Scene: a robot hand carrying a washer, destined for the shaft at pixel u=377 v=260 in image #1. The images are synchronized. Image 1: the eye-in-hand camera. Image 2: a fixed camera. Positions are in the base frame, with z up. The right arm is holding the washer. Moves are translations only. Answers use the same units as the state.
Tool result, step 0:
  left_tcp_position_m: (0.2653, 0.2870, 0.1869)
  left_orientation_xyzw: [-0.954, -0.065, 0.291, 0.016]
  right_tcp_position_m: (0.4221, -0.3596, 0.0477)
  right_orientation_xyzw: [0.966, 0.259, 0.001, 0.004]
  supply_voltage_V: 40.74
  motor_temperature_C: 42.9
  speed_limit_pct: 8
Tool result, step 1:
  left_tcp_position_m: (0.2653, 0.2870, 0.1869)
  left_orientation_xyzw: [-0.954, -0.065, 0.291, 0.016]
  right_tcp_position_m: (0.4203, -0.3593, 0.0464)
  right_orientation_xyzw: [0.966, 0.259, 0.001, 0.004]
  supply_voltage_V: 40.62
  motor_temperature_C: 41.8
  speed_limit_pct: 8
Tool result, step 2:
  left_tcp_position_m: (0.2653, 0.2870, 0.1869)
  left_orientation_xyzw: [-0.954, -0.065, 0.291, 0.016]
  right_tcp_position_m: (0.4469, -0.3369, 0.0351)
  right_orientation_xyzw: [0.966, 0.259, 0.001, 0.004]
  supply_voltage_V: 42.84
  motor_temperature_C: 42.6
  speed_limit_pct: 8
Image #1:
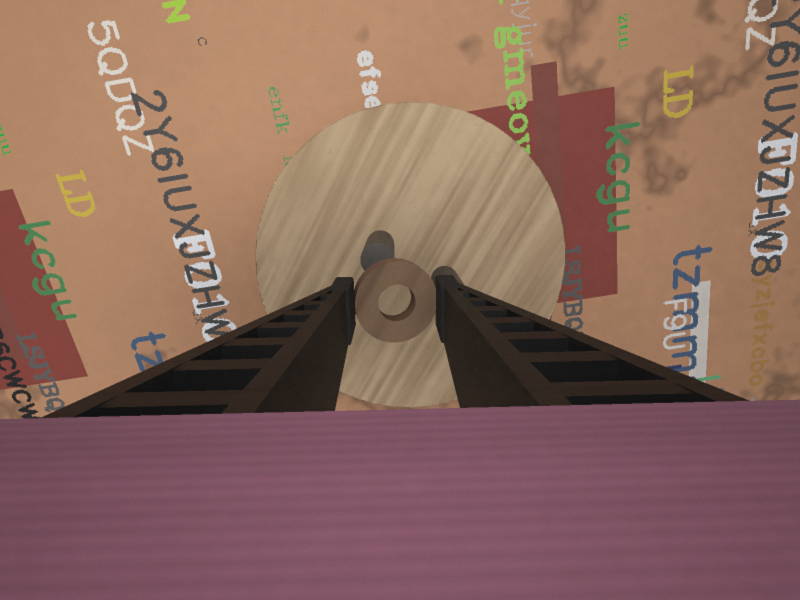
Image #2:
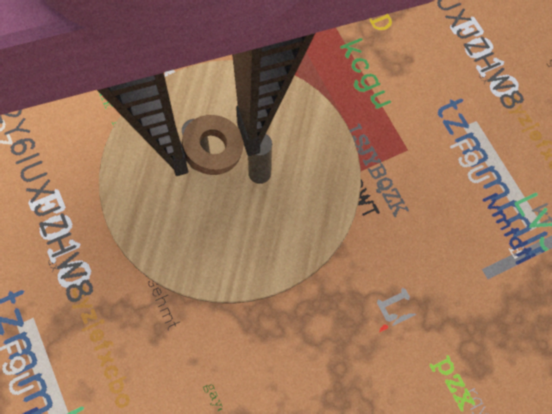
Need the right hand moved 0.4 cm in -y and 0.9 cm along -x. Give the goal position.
(0.4379, -0.3409, 0.0351)

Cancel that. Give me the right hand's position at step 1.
(0.4203, -0.3593, 0.0464)

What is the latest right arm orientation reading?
[0.966, 0.259, 0.001, 0.004]
